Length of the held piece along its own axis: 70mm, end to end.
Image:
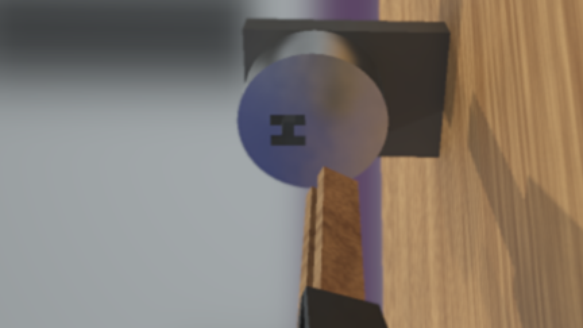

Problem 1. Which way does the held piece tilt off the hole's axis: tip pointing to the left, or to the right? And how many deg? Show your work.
Tip at (332, 187)
30 mm back along its center line: (331, 254)
If it were straight, that would be at (331, 254)
The difference has a component of 0.0 px to the left
At about 4.17 px/mm, that's 0.0 / 4.17 = 0.0 mm
Its rear end leans asin(0.0 / 30) = 0° that way
Final answer: 0°
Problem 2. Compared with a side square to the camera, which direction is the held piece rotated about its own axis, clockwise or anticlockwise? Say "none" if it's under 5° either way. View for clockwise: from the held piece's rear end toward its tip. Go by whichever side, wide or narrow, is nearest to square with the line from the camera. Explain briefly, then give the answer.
Across its tip, its midline runs from (316, 180) to (347, 194)
Square to the camera, that would run from (314, 187) to (349, 187)
So it's rolled about 28° clockwise
Final answer: Clockwise
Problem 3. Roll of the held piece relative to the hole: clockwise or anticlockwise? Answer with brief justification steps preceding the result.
Across its tip, its midline runs from (316, 180) to (347, 194)
Matched to the hole, that would run from (314, 187) to (349, 187)
So it's rolled about 27° clockwise
Final answer: Clockwise
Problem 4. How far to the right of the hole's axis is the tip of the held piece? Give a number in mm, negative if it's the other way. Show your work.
Tip at (332, 187), hole at (287, 130)
Gap along the axis ≈ 26.5 mm
Pushed straight in, it lands at (332, 142)
Its miss has a component of 45.3 px to the right
Scale that way ≈ 3.19 px/mm
Offset = 45.3 / 3.19 = 14.2 mm
Final answer: +14.2
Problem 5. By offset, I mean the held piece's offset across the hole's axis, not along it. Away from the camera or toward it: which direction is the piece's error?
Away from the camera.
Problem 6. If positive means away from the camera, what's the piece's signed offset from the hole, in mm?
+3.3 mm
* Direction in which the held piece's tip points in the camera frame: [-0.04, -0.41, 0.91]
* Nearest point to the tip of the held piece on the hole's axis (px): (281, 174)
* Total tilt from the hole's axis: 0°
